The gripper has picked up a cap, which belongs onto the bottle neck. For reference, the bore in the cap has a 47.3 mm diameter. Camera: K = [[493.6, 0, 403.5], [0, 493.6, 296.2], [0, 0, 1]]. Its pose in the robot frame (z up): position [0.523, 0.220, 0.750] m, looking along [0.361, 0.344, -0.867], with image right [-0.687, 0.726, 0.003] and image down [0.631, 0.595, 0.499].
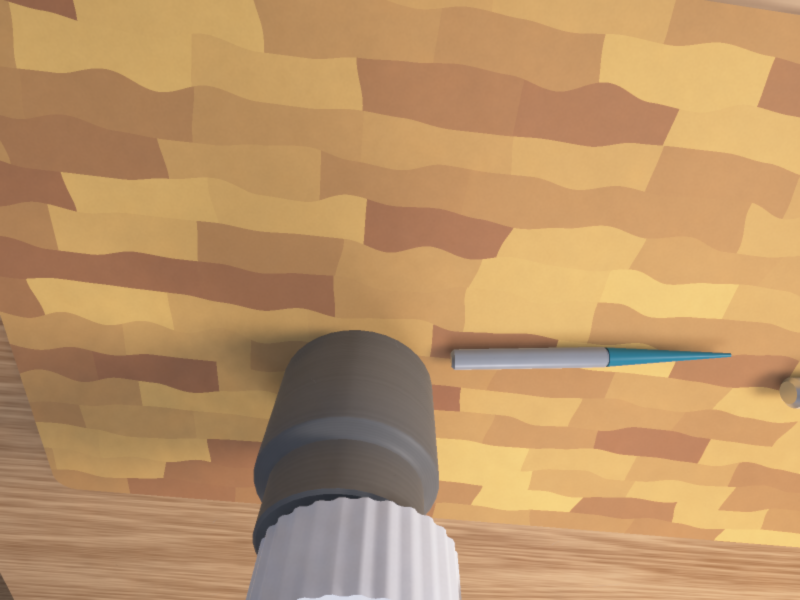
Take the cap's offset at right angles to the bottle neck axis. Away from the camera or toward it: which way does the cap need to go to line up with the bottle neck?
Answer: toward
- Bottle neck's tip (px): (339, 549)
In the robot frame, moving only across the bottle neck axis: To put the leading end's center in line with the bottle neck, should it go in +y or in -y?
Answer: -y
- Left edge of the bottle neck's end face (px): (255, 543)
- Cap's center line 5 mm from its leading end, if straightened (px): (357, 578)
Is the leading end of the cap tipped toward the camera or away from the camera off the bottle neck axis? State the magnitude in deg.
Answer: 2° toward
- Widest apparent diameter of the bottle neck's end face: 167 px
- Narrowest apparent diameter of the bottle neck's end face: 102 px
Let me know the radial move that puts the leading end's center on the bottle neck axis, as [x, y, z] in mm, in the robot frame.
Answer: [1.1, -6.1, 0.0]
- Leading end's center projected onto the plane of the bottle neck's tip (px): (359, 557)
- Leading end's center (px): (358, 560)
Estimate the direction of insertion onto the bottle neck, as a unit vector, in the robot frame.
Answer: [0.00, 0.00, -1.00]
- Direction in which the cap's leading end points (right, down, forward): [0.00, -0.52, 0.85]
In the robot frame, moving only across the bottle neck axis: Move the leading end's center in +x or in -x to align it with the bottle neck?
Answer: +x
